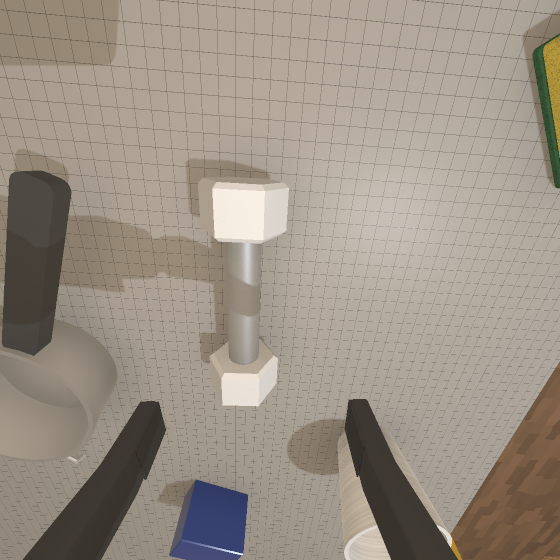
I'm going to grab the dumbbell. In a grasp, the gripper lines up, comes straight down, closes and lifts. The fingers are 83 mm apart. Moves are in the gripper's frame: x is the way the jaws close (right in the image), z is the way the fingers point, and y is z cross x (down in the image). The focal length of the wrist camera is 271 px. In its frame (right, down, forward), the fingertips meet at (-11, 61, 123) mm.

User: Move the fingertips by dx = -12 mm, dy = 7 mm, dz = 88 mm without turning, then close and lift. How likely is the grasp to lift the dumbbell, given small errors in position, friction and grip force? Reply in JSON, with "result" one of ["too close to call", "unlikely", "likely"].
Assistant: {"result": "too close to call"}

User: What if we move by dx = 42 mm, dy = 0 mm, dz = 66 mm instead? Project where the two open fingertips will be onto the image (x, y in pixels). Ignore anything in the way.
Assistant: (263, 329) and (385, 328)

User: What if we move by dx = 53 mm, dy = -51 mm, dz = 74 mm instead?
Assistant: (278, 253) and (410, 253)

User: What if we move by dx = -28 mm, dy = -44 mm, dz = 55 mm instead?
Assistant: (137, 277) and (283, 277)

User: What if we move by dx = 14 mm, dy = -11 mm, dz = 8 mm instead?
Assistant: (195, 384) and (374, 382)
